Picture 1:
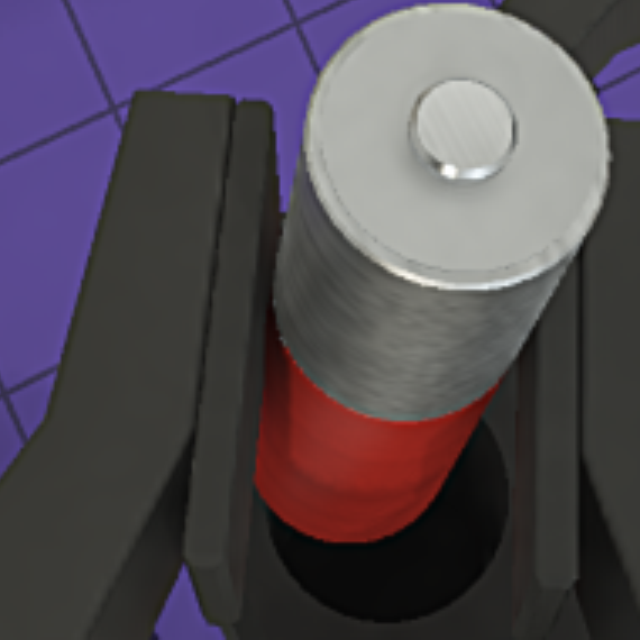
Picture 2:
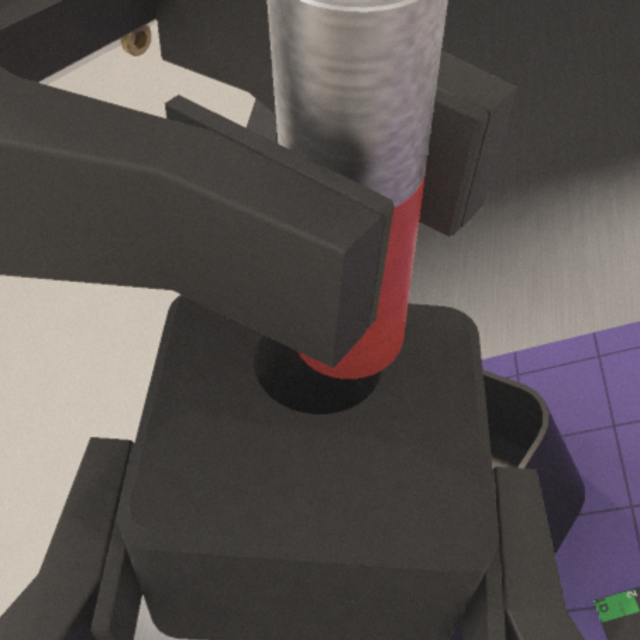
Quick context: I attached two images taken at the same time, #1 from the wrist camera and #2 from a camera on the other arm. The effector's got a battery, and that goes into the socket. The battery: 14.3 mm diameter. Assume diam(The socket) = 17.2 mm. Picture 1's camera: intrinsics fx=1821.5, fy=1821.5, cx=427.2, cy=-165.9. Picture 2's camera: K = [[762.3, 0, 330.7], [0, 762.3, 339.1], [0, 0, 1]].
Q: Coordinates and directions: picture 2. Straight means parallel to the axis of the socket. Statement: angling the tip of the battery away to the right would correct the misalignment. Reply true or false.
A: false
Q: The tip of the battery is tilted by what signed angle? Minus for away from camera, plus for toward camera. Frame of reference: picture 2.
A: -5°
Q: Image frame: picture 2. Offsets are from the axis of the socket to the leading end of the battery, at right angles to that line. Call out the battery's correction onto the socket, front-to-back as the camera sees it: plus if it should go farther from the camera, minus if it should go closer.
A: -1 mm
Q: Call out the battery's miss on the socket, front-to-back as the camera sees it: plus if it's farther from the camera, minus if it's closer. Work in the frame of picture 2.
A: +1 mm
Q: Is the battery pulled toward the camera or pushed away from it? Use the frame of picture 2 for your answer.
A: pushed
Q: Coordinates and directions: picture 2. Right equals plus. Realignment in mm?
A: -4 mm
